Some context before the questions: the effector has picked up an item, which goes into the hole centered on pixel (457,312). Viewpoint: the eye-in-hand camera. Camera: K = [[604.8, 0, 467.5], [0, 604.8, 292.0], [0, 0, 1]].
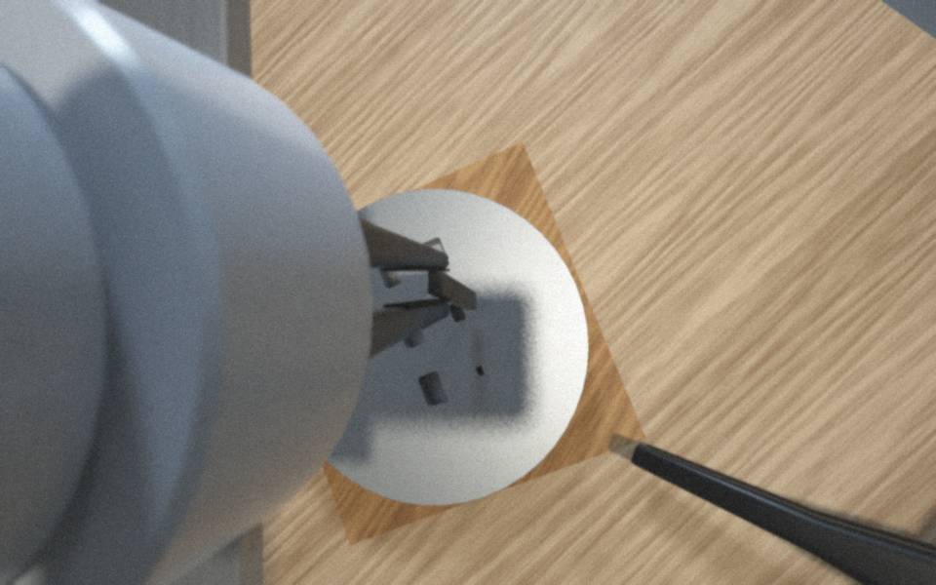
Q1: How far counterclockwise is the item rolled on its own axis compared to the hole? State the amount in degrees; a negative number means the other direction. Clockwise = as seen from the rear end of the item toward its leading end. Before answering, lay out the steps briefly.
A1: Across its leading end, its midline runs from (470, 309) to (470, 291)
Matched to the hole, that would run from (473, 309) to (467, 292)
So it's rolled about 22° clockwise
=> -22
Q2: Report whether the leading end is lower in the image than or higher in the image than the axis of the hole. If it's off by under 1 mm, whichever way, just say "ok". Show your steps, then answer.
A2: Leading end at (470, 300), hole at (457, 312)
Gap along the axis ≈ 7.8 mm
Pushed straight in, it lands at (473, 301)
Its miss has a component of 10.4 px up in the image
Scale that way ≈ 2.52 px/mm
Offset = 10.4 / 2.52 = 4.1 mm
=> Higher
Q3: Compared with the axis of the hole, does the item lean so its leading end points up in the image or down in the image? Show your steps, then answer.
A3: Leading end at (470, 300)
50 mm back along its center line: (438, 284)
If it were straight, that would be at (443, 292)
The difference has a component of 7.8 px up in the image
At about 3.3 px/mm, that's 7.8 / 3.3 = 2.4 mm
Its rear end leans asin(2.4 / 50) = 3° that way, so its leading end points down in the image
=> Down
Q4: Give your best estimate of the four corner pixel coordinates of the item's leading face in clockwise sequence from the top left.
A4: (465, 291), (476, 291), (476, 309), (464, 309)
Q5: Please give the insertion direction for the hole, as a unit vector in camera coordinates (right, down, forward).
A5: [0.17, 0.07, 0.98]
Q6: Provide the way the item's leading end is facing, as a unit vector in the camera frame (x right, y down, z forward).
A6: [0.20, 0.11, 0.97]
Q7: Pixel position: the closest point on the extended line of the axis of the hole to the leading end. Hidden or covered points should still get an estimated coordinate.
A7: (453, 311)
